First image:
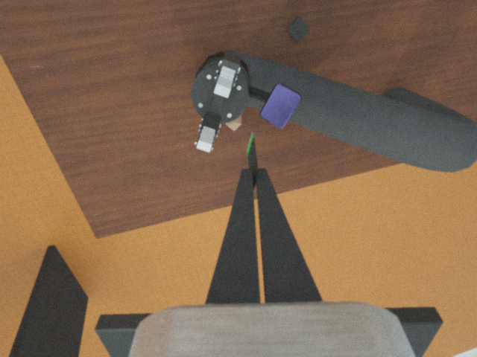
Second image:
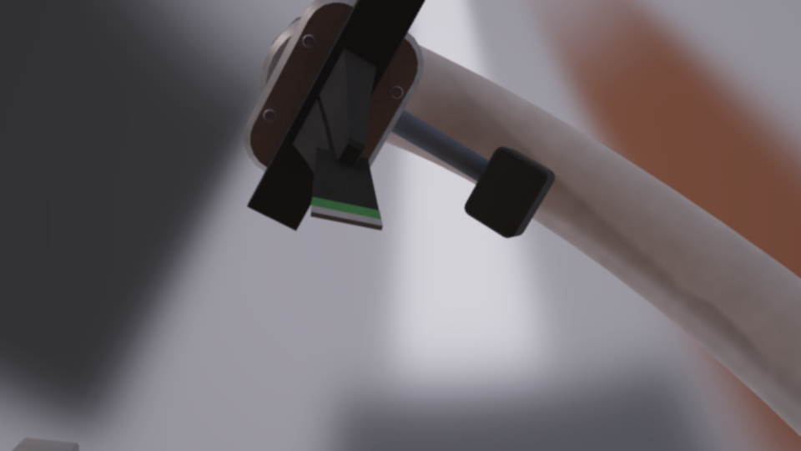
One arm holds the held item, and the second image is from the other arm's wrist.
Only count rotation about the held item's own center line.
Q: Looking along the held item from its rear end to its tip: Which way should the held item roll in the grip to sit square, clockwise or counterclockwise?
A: counterclockwise
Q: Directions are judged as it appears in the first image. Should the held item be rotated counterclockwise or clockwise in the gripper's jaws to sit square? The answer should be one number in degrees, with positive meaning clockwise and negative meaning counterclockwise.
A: -17
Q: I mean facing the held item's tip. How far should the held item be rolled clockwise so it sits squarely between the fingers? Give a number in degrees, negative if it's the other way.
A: 17
